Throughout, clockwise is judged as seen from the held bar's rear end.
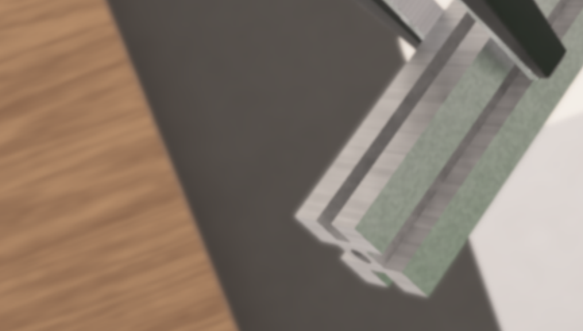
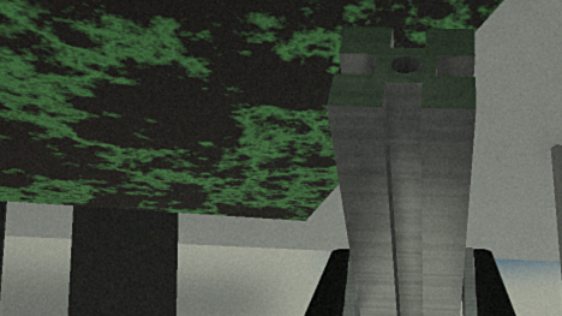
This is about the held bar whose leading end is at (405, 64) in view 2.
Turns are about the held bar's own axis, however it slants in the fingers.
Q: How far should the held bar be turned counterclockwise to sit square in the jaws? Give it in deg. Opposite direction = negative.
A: -2
